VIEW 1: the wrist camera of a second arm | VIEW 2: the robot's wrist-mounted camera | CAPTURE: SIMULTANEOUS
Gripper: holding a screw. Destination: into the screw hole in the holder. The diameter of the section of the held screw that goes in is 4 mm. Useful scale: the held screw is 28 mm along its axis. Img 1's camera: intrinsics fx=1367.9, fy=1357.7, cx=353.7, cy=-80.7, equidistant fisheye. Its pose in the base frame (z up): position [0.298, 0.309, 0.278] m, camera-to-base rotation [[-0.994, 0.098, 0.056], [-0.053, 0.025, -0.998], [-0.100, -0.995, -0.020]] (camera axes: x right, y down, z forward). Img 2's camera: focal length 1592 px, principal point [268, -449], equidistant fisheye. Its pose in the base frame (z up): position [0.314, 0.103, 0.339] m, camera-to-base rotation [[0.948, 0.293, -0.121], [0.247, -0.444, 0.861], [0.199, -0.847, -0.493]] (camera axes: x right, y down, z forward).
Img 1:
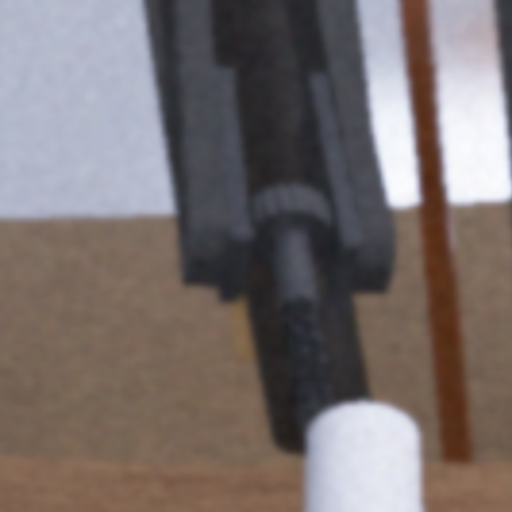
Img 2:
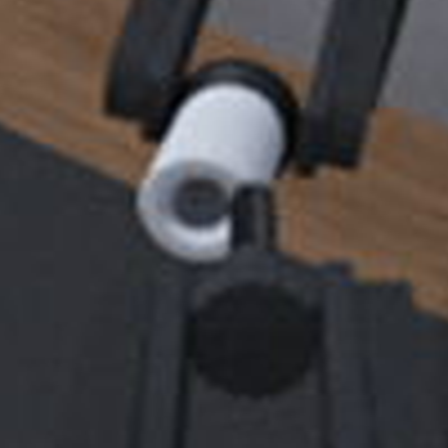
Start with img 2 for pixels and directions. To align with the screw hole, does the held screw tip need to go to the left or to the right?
left
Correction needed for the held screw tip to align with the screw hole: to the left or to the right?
left
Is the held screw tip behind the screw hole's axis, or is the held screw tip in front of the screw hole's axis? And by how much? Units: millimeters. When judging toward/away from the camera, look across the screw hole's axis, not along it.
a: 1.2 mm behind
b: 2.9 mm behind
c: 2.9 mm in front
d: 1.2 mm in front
c
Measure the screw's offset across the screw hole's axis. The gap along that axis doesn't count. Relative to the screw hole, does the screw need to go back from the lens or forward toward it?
Back from the lens, 2.9 mm.
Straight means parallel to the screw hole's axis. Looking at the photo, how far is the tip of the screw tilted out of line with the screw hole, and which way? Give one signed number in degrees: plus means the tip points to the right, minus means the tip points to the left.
-7°
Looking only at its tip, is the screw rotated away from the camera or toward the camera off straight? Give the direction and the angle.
Away from the camera, 5°
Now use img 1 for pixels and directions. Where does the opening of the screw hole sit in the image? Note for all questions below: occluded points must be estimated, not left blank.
[362, 436]
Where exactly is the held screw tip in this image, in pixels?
[314, 418]
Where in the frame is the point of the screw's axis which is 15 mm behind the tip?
[298, 302]
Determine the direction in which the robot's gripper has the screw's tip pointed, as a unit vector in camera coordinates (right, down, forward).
[0.13, 0.53, -0.84]
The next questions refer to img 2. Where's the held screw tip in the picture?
[252, 200]
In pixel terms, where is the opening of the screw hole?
[197, 209]
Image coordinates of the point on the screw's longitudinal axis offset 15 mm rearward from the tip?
[253, 269]
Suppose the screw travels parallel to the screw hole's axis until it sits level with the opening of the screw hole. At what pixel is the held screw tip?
[253, 198]
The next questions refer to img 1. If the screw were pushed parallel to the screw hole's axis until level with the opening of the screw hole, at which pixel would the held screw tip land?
[314, 421]
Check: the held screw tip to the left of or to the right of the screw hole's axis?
left
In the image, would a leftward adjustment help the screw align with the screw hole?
No
